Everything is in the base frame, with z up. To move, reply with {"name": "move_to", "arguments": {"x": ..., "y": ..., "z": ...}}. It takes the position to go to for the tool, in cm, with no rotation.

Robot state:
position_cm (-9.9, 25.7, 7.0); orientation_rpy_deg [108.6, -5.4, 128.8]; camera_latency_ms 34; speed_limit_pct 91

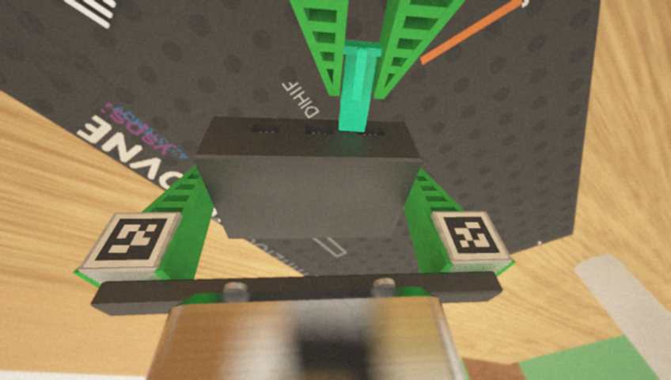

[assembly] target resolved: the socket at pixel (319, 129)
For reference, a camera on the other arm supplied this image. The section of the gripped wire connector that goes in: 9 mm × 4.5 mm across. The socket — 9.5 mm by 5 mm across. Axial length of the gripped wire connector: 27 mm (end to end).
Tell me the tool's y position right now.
25.7
